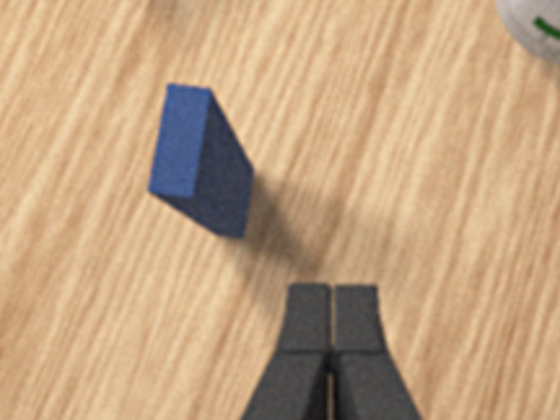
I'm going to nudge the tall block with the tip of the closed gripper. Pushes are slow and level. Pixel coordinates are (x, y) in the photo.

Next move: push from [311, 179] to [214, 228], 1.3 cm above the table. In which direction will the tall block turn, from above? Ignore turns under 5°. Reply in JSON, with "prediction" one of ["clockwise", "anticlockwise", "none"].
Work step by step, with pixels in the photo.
In the photo, it goes mostly left.
The center of mass is at [213, 177]. Projected to the push's height, it's at [231, 197].
The push's line passes below the center of mass.
Pushing left, below the center of mass, turns it clockwise.
Answer: {"prediction": "clockwise"}
